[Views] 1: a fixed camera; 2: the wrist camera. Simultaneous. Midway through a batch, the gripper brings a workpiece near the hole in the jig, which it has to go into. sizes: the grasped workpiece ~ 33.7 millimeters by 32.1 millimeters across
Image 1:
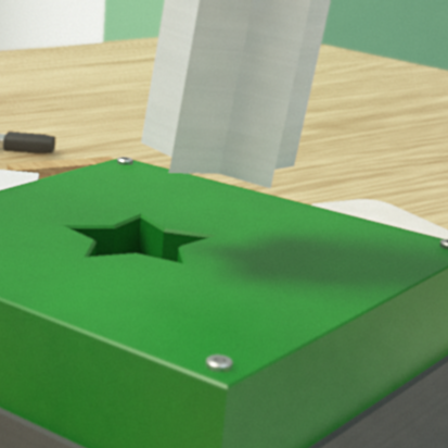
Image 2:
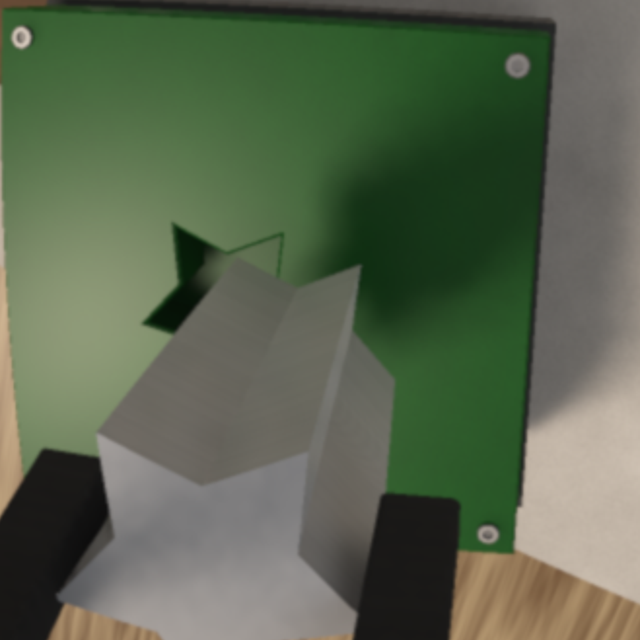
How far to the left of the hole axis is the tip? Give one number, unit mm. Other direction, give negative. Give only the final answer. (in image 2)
-19

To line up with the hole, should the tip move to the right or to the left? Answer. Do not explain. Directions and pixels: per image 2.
Left

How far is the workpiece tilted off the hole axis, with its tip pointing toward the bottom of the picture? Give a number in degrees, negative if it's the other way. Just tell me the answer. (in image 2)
2

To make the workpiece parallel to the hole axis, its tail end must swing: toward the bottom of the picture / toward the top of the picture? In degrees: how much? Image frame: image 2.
2° down

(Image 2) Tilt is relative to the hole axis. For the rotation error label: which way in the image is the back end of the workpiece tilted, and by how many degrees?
Right, 5°

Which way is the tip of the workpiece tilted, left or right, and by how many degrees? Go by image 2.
Left, 5 degrees

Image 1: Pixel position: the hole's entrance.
(137, 238)

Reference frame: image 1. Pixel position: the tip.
(217, 161)

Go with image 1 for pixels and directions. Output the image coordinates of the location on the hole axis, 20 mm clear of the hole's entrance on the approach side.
(143, 153)

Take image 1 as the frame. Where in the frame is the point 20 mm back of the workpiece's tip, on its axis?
(235, 69)

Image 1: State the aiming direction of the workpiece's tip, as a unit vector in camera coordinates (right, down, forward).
[-0.12, 0.92, 0.37]

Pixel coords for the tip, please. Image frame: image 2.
(297, 343)

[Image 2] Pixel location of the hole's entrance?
(227, 304)

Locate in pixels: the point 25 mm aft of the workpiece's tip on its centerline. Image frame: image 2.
(276, 394)

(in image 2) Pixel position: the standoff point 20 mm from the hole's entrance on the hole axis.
(195, 339)

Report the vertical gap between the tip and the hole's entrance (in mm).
22

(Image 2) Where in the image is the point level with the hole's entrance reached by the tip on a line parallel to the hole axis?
(321, 304)

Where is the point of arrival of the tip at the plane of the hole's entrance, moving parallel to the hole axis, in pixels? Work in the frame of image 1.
(209, 256)

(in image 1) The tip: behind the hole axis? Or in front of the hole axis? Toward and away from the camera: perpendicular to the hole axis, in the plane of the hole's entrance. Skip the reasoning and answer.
In front

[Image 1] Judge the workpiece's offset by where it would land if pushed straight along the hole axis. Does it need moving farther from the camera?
Yes.

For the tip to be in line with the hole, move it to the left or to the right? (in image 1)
Left

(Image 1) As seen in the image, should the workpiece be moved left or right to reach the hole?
Left

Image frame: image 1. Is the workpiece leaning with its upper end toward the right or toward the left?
Its upper end is leaning toward the right.
